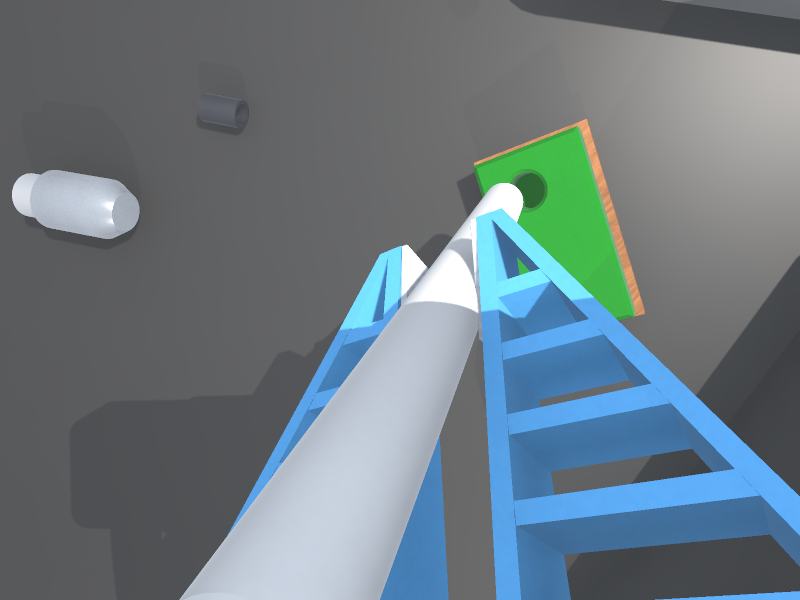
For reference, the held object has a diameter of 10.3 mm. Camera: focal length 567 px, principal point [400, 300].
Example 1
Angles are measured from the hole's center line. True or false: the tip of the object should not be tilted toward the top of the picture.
True
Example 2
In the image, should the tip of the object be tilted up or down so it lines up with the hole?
down
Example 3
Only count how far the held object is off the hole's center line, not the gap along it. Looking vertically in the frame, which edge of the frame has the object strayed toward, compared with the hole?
The bottom edge
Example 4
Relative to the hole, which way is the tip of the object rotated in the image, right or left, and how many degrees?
Left, 7 degrees
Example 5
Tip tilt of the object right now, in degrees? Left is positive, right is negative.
+7°
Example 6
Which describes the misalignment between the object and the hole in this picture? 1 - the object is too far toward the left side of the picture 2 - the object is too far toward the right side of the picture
1
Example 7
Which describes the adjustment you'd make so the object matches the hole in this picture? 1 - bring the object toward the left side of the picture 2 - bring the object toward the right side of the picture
2
